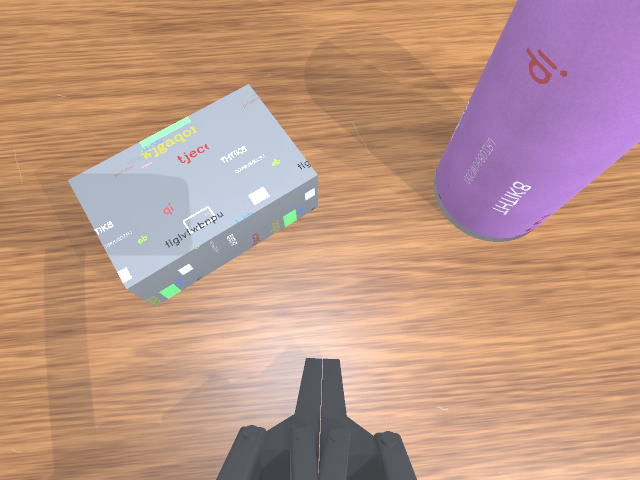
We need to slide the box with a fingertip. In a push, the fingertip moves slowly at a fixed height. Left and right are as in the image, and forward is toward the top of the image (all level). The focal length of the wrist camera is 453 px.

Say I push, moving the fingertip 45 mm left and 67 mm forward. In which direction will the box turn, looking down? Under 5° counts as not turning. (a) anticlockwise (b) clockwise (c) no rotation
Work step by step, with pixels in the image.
The push goes from (321, 380) to (217, 217).
In the image, it goes mostly up.
The center of mass is at (202, 194). Projected to the push's height, it's at (205, 199).
The push's line passes through the center of mass.
Pushing up, through the center of mass, slides it with almost no turn.
Answer: c

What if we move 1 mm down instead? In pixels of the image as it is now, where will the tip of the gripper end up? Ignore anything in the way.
(321, 380)
